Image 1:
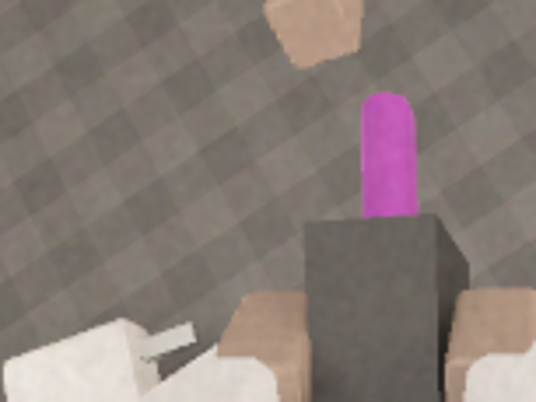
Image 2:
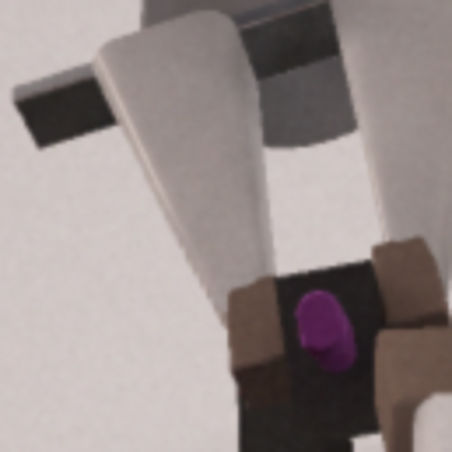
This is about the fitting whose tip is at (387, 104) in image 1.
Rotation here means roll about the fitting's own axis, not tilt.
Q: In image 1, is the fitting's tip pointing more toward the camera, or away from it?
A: Away
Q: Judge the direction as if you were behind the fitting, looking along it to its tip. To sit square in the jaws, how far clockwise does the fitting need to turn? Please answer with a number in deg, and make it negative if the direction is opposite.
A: +5.2
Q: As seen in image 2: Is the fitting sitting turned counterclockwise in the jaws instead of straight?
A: No
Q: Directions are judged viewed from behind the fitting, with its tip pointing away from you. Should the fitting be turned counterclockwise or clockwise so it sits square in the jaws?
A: Clockwise
